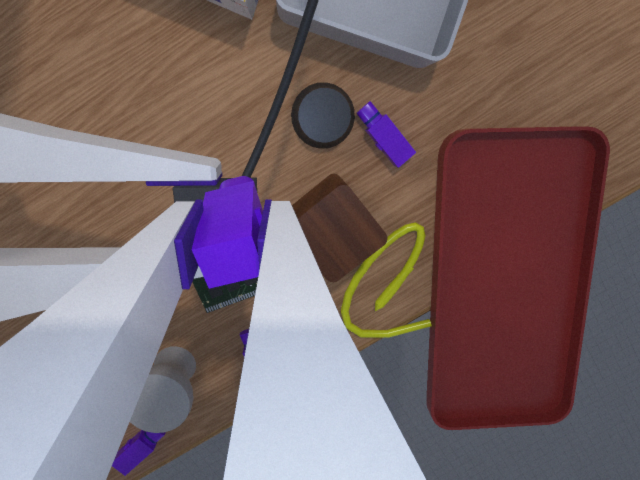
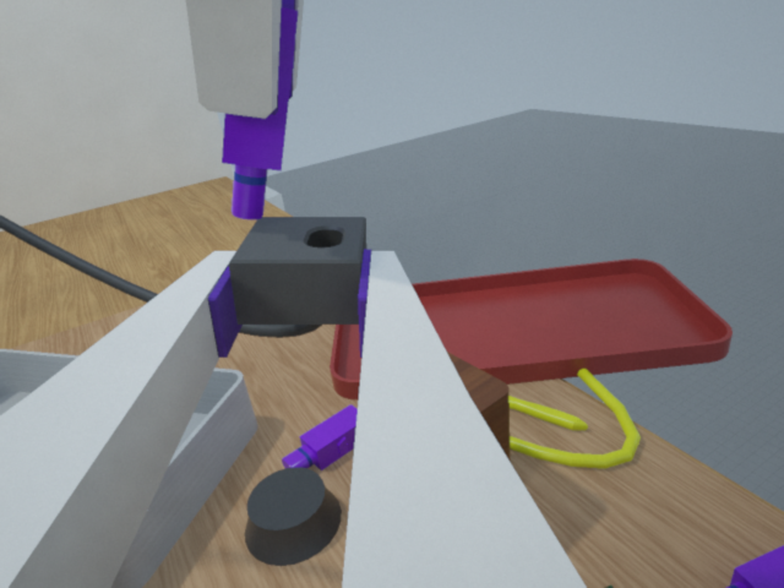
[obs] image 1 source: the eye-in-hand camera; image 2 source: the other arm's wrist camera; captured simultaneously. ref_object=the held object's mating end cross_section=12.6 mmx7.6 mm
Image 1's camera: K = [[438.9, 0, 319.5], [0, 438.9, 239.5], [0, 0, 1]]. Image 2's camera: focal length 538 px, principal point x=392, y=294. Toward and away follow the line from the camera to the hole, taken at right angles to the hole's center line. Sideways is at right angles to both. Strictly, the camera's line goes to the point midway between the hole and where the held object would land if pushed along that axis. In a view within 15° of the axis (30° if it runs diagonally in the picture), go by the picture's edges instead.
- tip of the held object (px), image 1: x=237, y=187
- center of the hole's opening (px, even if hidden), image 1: x=216, y=238
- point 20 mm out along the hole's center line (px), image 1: x=207, y=259
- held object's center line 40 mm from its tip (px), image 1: x=231, y=248
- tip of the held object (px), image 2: x=247, y=212
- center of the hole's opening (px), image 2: x=324, y=236
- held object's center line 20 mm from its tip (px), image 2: x=254, y=131
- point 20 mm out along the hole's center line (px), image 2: x=319, y=151
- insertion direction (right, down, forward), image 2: [0.00, 0.89, 0.46]
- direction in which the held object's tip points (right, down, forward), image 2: [-0.19, 0.90, 0.40]
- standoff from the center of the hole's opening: 2.9 mm
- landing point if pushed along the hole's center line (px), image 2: x=248, y=222
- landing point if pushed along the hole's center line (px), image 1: x=238, y=185
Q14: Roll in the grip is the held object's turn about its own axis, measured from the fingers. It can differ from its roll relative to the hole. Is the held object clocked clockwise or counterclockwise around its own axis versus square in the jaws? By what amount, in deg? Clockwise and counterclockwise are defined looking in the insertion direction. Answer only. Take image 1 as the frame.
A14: counterclockwise, 12.3 degrees
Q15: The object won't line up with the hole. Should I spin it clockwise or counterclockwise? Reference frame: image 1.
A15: Spin it 13.0° clockwise.
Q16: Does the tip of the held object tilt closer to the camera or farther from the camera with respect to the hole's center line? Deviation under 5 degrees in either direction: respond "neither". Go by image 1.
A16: closer
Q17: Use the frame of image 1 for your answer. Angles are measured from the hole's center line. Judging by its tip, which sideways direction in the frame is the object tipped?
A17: Left
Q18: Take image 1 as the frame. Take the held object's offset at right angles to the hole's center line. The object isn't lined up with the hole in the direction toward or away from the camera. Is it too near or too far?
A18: Too near
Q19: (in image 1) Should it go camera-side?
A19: No.
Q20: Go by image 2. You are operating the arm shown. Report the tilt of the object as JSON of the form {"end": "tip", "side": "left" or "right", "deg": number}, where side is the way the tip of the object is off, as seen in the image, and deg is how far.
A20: {"end": "tip", "side": "left", "deg": 11.3}
